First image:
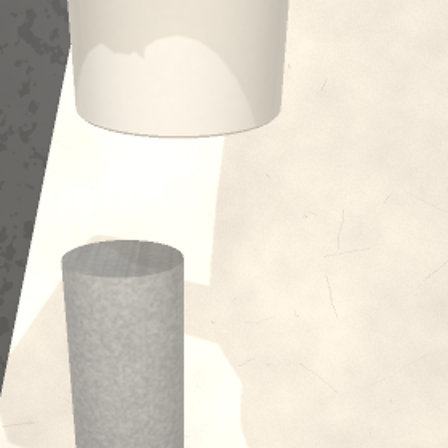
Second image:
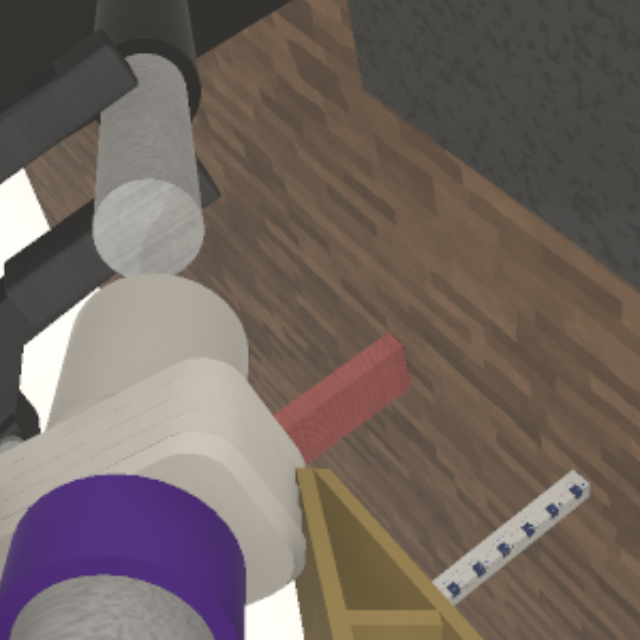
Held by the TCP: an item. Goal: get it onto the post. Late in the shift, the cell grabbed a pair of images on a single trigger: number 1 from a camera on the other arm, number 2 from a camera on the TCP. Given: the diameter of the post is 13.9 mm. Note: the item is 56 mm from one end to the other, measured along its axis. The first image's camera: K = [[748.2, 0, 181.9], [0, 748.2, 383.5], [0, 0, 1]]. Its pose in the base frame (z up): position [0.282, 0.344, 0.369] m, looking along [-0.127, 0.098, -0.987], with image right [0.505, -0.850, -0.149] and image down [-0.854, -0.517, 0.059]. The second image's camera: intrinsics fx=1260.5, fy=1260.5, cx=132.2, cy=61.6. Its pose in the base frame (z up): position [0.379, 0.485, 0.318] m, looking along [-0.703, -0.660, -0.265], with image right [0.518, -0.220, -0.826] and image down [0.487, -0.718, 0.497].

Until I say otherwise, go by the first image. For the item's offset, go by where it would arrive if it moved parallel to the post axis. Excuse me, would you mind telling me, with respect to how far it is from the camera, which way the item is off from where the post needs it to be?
Too near the camera
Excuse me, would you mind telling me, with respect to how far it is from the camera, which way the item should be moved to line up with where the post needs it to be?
Farther from the camera
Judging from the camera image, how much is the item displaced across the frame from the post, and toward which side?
6.3 mm toward the right
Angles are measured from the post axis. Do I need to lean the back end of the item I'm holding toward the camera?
No.
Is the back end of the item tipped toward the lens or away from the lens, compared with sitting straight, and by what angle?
Toward the lens, 7°
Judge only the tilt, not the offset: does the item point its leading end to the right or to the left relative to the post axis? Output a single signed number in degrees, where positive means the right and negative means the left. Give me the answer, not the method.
0
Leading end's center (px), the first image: (178, 108)
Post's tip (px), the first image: (122, 257)
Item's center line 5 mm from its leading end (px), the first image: (178, 55)
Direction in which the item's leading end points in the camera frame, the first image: [0.00, 0.82, 0.57]
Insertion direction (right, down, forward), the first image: [0.00, 0.89, 0.46]
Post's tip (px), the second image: (148, 230)
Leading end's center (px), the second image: (158, 349)
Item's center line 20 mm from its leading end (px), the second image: (141, 466)
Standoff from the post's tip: 16.4 mm
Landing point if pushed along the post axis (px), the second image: (156, 282)
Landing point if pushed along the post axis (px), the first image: (179, 266)
